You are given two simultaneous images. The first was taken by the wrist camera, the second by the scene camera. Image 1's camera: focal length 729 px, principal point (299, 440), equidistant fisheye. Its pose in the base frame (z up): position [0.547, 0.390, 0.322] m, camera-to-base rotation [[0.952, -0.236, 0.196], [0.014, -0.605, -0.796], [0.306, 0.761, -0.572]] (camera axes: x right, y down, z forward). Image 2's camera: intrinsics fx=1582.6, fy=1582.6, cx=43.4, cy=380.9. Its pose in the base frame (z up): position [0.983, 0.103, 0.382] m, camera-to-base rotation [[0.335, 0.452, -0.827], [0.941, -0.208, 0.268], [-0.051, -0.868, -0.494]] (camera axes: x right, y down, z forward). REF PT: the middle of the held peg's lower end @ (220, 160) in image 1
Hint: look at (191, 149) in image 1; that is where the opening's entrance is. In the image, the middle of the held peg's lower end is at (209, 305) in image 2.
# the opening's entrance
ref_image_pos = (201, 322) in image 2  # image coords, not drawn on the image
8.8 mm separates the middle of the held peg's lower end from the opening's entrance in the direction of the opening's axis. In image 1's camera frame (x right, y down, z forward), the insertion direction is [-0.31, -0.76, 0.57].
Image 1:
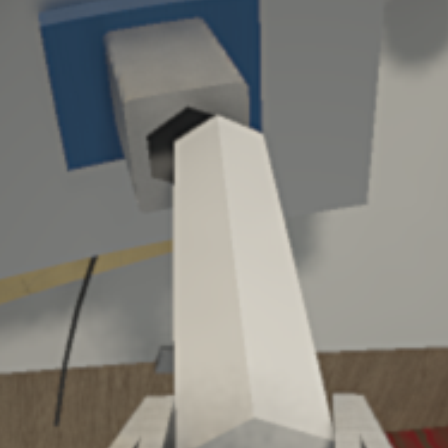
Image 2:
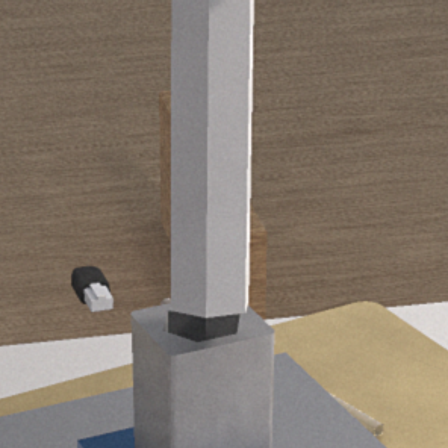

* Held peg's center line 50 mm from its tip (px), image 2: (211, 146)
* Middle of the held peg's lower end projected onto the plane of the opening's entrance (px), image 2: (209, 330)
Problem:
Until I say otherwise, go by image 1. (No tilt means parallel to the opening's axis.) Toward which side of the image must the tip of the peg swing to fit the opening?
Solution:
Left
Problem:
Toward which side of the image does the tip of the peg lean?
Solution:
Right
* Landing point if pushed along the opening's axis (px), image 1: (213, 145)
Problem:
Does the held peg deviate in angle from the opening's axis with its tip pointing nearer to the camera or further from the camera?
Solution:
Further
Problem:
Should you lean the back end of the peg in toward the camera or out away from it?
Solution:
away
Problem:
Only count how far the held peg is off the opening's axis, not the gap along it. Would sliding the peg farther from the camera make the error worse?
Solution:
Yes
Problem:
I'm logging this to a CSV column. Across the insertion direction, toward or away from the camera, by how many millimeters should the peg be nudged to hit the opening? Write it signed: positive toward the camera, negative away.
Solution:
1.8
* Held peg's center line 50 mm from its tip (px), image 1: (231, 260)
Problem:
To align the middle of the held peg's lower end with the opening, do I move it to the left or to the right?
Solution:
Left
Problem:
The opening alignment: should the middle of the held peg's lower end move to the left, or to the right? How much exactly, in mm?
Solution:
Left, 6.0 mm
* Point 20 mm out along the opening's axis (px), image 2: (201, 265)
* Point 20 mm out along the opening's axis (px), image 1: (206, 185)
